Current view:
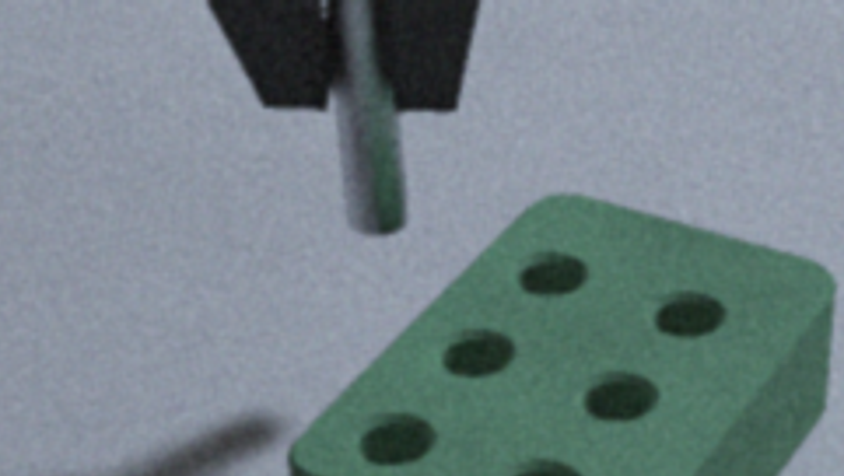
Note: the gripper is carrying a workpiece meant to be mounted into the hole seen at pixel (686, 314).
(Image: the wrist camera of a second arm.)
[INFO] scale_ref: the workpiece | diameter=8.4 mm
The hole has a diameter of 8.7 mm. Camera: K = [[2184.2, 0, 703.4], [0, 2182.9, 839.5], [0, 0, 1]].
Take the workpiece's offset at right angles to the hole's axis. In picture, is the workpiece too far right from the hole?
No

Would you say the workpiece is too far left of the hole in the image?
Yes

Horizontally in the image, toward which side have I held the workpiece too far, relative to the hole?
The left.

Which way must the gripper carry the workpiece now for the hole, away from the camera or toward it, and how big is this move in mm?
Toward the camera, 19 mm.
